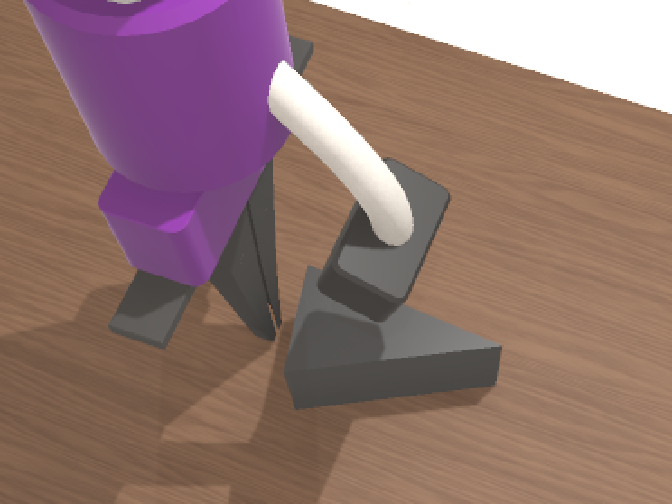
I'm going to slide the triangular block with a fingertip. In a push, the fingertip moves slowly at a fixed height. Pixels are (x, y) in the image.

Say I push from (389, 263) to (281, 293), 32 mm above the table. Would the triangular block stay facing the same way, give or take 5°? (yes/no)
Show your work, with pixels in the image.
In the image, it goes mostly left.
The center of mass is at (366, 347). Projected to the push's height, it's at (365, 339).
The push's line passes above the center of mass.
Pushing left, above the center of mass, turns it counterclockwise.
Answer: no
